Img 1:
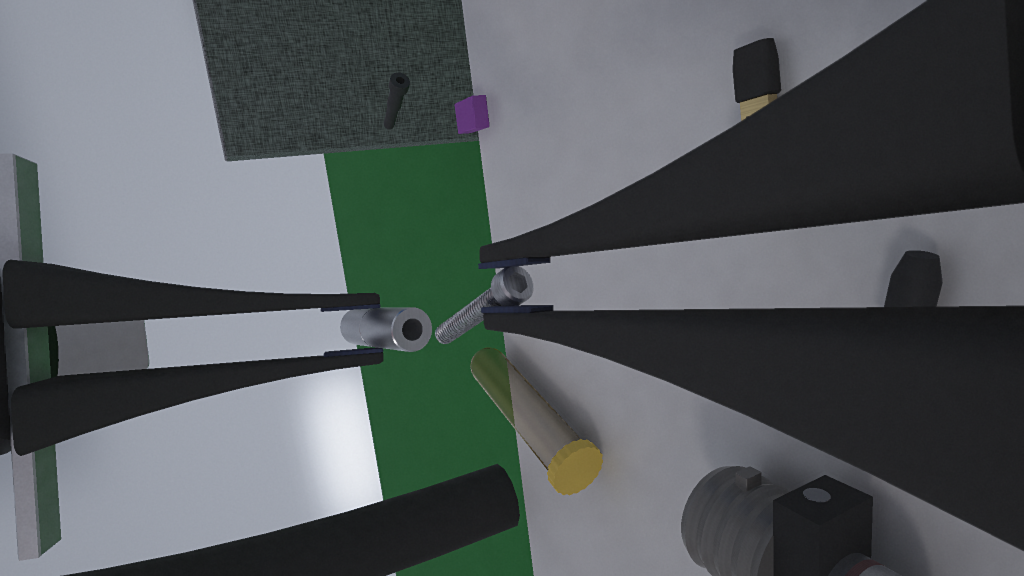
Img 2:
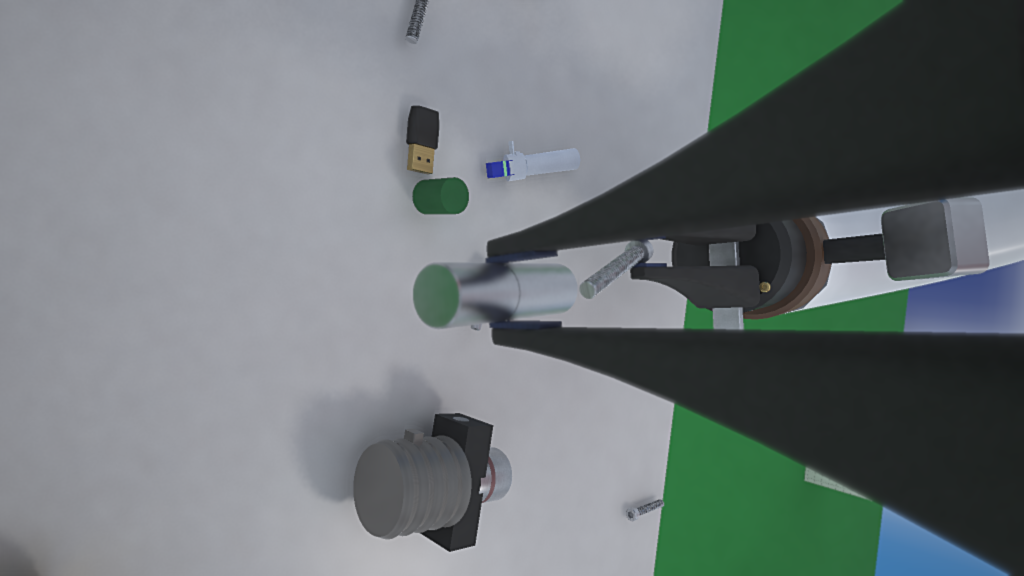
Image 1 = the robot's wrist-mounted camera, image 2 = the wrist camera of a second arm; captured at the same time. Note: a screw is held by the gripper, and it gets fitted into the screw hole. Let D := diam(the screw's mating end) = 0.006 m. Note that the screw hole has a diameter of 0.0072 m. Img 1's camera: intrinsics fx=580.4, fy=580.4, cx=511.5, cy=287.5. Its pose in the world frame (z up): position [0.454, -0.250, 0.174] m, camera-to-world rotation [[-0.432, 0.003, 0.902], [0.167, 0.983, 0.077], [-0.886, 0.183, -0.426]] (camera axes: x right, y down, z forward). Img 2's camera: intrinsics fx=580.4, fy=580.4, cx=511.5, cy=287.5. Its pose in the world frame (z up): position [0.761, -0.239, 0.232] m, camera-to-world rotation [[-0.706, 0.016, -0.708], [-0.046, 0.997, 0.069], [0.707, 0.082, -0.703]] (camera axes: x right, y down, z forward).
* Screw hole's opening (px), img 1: (412, 329)
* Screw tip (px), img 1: (443, 334)
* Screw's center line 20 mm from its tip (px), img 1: (473, 313)
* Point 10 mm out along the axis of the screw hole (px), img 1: (426, 330)
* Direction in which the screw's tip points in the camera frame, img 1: [-0.49, 0.35, 0.80]
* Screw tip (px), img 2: (587, 290)
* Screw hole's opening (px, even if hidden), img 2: (556, 288)
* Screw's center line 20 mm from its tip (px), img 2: (614, 269)
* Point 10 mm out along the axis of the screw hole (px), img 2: (573, 287)
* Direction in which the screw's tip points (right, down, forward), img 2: [-0.56, 0.35, -0.75]
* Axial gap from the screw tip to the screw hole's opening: 19.7 mm
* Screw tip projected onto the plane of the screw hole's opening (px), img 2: (553, 292)
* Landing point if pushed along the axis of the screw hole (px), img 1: (414, 332)
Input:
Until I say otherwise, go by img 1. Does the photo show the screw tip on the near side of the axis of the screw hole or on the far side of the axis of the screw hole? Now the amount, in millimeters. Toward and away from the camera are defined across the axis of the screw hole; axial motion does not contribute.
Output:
0.9 mm to the far side
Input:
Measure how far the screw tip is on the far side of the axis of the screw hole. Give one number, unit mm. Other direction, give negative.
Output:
0.9
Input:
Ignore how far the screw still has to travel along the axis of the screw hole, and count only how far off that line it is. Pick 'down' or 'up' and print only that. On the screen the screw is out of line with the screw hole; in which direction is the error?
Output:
down
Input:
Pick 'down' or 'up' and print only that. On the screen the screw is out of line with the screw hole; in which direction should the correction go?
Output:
up
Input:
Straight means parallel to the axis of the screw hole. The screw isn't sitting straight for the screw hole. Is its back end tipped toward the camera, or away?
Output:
Toward
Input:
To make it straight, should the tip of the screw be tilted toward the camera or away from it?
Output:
The tip should be tilted 5.0° toward the camera.
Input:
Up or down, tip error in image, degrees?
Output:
Down 18.0°
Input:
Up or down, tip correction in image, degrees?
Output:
Up 18.0°
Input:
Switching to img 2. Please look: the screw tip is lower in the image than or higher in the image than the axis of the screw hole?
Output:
Lower
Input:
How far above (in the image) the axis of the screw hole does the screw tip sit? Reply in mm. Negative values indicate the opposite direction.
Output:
-1.1
